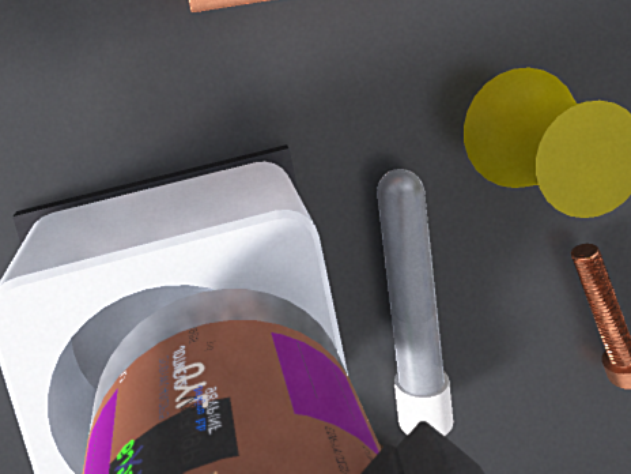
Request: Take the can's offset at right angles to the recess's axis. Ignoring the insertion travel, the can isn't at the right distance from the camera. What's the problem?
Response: It's too close to the camera.
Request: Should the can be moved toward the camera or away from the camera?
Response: away from the camera
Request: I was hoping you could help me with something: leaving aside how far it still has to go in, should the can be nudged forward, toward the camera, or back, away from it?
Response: back
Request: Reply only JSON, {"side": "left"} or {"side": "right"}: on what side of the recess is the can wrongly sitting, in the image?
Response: {"side": "right"}
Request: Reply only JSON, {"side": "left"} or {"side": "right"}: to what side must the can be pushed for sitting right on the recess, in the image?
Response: {"side": "left"}
